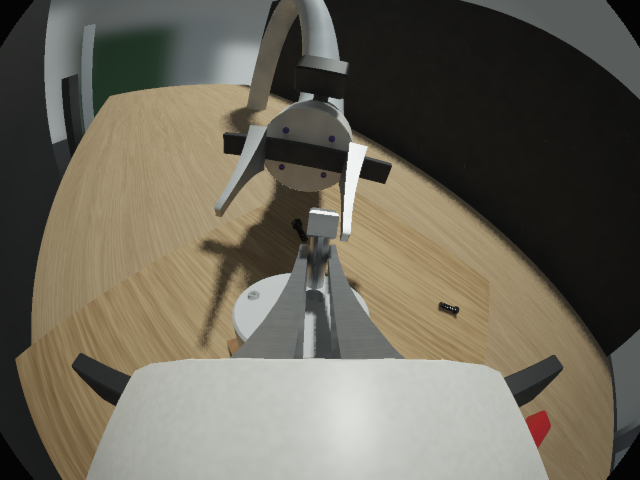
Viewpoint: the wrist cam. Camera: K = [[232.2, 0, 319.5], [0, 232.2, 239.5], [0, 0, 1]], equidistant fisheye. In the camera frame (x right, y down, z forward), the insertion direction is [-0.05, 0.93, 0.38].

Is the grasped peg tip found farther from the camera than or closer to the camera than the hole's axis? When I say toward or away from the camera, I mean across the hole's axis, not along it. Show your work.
Tip at [313, 284], hole at [313, 295]
Gap along the axis ≈ 8.1 mm
Pushed straight in, it lands at [313, 299]
Its miss has a component of 4.0 px closer to the camera
Scale that way ≈ 1.22 px/mm
Offset = 4.0 / 1.22 = 3.3 mm
Final answer: Closer
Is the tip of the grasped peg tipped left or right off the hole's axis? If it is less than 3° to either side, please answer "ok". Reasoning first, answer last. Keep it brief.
Tip at [313, 284]
30 mm back along its center line: [322, 219]
If it were straight, that would be at [316, 221]
The difference has a component of 6.1 px right
At about 2.43 px/mm, that's 6.1 / 2.43 = 2.5 mm
Its tail end leans asin(2.5 / 30) = 5° that way, so its tip points left
Final answer: Left
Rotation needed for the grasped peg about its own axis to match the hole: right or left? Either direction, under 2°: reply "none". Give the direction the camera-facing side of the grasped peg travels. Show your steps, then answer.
Across its tip, its midline runs from [304, 283] to [323, 285]
Matched to the hole, that would run from [305, 286] to [321, 283]
So it's rolled about 33° left
Final answer: Right
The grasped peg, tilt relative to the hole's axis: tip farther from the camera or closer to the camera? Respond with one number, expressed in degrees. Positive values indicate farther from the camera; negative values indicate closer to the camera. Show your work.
If it were straight, the grasped peg would be seen about 57° from end-on
It's seen about 65° from end-on
Its tail end leans 65 - 57 = 8° farther from the camera, so its tip points closer to the camera
Final answer: -8
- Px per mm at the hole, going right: 2.1
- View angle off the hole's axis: 54°
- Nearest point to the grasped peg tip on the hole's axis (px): [313, 281]
